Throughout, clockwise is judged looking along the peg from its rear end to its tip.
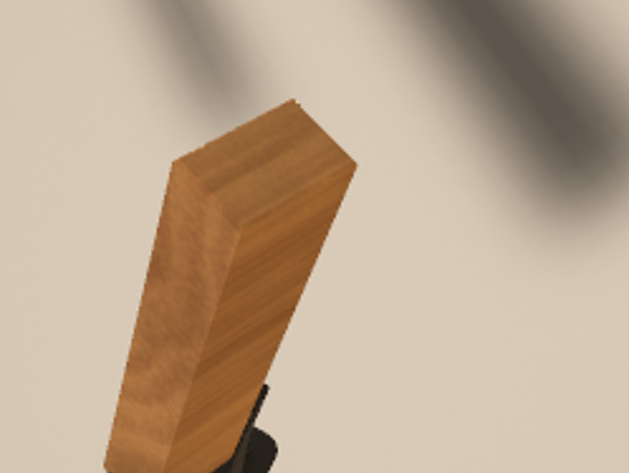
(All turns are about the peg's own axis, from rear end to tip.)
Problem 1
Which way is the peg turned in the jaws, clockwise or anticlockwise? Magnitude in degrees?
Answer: 22° anticlockwise
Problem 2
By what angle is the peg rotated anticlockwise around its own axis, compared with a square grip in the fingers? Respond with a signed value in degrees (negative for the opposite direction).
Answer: 22
